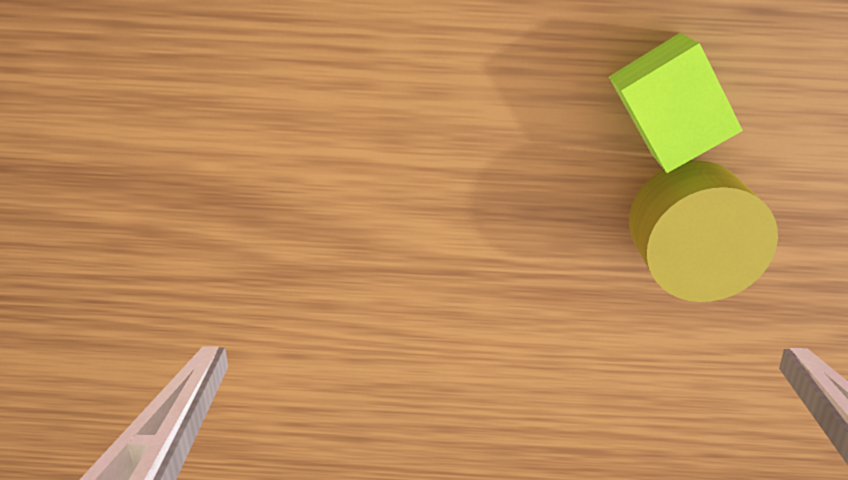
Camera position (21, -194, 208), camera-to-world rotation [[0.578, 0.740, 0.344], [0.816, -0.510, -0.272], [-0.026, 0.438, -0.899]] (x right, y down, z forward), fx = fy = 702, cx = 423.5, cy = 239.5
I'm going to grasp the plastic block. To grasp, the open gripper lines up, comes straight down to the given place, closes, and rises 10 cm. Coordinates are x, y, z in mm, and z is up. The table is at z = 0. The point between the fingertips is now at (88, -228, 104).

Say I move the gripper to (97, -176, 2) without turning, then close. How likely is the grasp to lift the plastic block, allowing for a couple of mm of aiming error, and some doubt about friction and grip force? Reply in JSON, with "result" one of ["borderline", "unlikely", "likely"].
{"result": "likely"}

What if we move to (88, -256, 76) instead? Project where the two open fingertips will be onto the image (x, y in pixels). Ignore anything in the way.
(170, 342) and (608, 343)
